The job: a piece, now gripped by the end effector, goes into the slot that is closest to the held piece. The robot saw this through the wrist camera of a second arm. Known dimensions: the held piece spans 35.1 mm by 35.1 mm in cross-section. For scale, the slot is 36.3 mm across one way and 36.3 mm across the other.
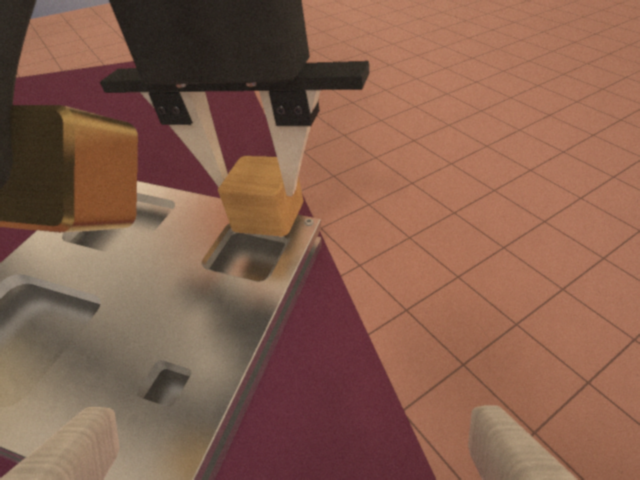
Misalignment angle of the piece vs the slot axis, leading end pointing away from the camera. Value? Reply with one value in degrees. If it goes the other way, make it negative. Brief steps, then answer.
If it were straight, the piece would be seen about 49° from end-on
It's seen about 53° from end-on
Its back end leans 53 - 49 = 4° farther from the camera, so its leading end points closer to the camera
Final answer: -4
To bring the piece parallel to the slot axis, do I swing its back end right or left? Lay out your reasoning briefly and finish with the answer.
Leading end at x=268, y=215
20 mm back along its center line: x=261, y=187
If it were straight, that would be at x=264, y=188
The difference has a component of 3.7 px left
At about 1.81 px/mm, that's 3.7 / 1.81 = 2.0 mm
Its back end leans asin(2.0 / 20) = 6° that way, so its leading end points right
Final answer: right
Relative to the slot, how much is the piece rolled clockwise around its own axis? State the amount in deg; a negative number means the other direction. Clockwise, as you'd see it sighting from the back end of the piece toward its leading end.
-3
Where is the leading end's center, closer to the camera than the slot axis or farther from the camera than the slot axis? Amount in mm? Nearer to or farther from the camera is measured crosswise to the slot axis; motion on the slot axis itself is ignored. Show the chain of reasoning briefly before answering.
Leading end at x=268, y=215, slot at x=246, y=249
Gap along the axis ≈ 4.4 mm
Pushed straight in, it lands at x=269, y=221
Its miss has a component of 24.4 px farther from the camera
Scale that way ≈ 1.19 px/mm
Offset = 24.4 / 1.19 = 20.5 mm
Final answer: farther, 20.5 mm
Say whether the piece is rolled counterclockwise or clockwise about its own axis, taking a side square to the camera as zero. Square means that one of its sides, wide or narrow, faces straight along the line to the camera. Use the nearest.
clockwise
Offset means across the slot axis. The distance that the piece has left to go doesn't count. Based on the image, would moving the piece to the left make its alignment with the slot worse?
No
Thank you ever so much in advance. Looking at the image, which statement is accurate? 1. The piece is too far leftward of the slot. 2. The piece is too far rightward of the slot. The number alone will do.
2
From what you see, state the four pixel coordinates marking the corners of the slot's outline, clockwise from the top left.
x=232, y=221, x=289, y=234, x=263, y=280, x=201, y=265
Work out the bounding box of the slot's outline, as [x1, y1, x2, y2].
[201, 221, 289, 280]
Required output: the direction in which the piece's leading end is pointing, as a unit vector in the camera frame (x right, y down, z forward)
[0.13, 0.73, 0.67]
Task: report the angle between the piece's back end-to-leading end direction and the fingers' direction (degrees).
0°
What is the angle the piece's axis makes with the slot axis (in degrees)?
7°
